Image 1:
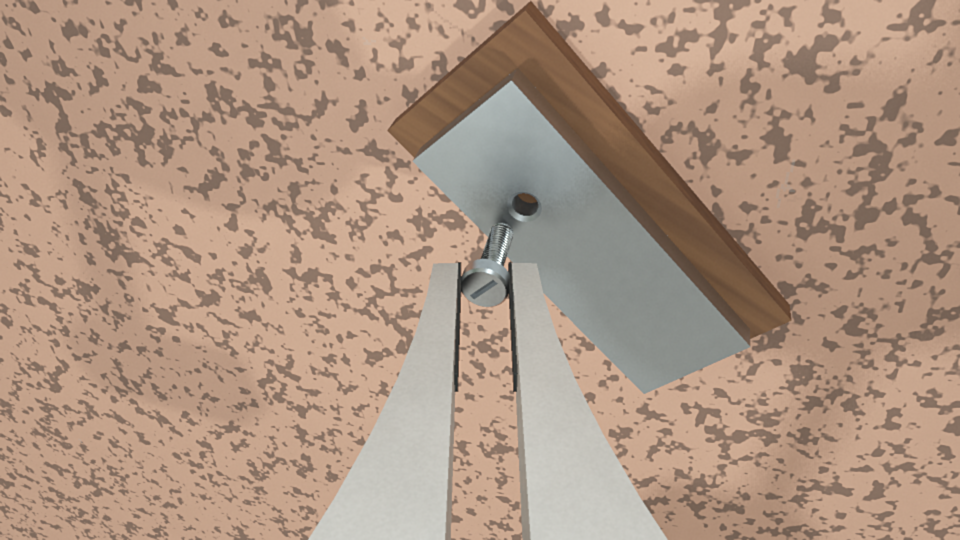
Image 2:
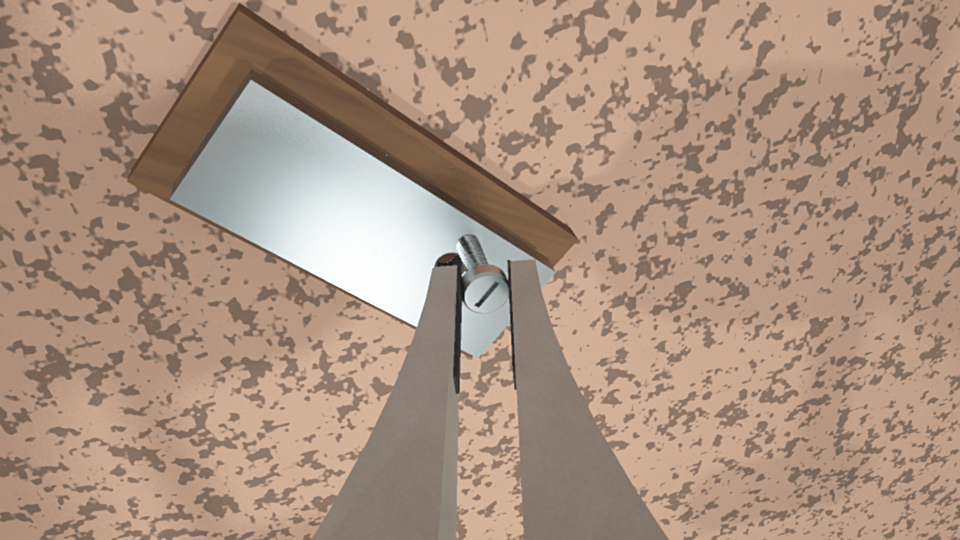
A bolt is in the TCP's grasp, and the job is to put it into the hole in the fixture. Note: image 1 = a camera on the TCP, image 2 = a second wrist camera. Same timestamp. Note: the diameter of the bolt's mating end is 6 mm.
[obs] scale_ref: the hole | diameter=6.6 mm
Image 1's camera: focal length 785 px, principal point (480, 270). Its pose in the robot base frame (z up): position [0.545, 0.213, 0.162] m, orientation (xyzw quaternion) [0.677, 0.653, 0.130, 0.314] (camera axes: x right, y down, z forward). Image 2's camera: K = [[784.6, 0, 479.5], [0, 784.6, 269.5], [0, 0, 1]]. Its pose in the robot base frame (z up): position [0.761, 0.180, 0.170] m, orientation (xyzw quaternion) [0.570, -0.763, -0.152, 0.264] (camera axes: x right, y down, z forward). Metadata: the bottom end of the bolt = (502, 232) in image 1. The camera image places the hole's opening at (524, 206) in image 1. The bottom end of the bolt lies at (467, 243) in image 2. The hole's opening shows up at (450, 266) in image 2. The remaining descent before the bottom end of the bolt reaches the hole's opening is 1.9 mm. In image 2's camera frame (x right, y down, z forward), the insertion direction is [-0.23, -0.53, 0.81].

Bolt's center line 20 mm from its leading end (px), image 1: (486, 281)
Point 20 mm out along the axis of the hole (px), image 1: (507, 254)
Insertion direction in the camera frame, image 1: [0.23, -0.60, 0.77]
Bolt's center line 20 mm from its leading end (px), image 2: (484, 287)
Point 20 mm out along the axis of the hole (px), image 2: (467, 311)
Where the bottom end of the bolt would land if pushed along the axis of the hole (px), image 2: (466, 239)
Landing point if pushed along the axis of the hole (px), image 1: (503, 227)

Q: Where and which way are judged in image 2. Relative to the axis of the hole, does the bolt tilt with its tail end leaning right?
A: No

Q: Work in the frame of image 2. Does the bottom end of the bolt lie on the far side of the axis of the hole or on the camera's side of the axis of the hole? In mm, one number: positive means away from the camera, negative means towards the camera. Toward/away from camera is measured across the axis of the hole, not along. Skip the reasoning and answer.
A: -5.9

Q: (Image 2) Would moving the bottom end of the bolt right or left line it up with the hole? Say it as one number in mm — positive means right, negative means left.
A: -6.4

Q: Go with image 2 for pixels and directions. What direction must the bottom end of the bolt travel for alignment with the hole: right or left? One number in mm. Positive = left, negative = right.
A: 6.4

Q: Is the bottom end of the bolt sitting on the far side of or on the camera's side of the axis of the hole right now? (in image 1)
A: Far side

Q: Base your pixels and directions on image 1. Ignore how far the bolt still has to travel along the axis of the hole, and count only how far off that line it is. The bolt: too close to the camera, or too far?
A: Too far
